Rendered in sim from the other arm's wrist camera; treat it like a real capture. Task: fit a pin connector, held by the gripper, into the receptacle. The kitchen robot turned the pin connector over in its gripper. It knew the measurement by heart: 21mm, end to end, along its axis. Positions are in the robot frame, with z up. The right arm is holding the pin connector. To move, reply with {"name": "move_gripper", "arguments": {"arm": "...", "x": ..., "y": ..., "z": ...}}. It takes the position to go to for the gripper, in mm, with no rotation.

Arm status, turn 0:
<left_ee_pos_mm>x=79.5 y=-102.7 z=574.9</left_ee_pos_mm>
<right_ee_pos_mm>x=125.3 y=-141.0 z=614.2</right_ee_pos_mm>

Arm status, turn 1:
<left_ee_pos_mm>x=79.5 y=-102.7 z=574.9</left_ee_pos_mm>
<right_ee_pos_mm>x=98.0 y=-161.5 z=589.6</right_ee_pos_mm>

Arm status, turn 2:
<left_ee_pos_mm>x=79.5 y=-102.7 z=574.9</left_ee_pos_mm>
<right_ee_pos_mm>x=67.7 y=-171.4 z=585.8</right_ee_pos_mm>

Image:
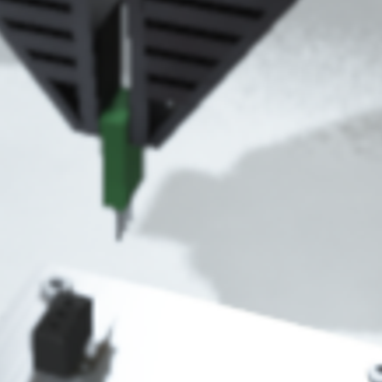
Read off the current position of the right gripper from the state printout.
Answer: x=67.7 y=-171.4 z=585.8

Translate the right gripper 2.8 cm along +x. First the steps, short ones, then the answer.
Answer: Now at x=67.7 y=-171.4 z=585.8
Move by x=28.0 y=0.0 z=0.0
x: 67.7 + 28.0 = 95.7
y: -171.4 + 0.0 = -171.4
z: 585.8 + 0.0 = 585.8
Answer: {"name": "move_gripper", "arguments": {"arm": "right", "x": 95.7, "y": -171.4, "z": 585.8}}
